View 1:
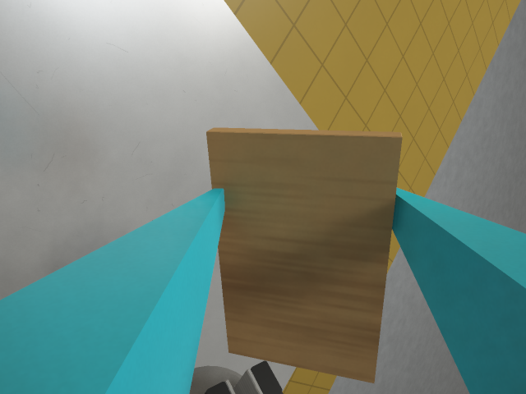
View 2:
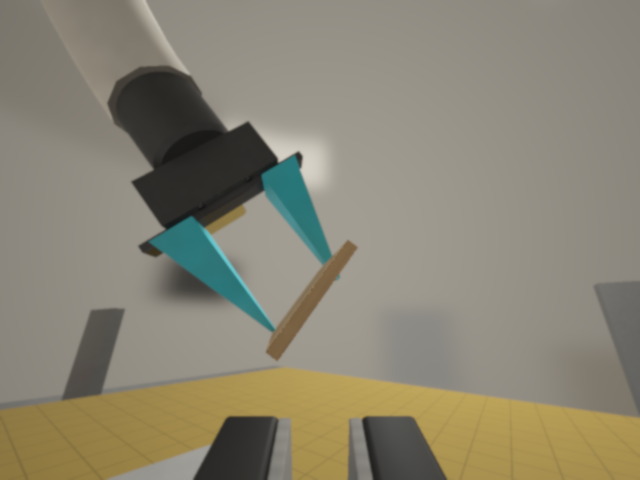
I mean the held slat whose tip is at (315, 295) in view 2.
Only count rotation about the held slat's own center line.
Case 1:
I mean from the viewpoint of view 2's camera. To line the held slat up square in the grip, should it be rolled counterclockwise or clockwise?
clockwise
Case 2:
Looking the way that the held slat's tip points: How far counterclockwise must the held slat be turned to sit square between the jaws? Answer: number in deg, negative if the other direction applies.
15
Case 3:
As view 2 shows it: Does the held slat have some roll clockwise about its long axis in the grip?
no
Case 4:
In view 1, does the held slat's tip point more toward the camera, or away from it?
away
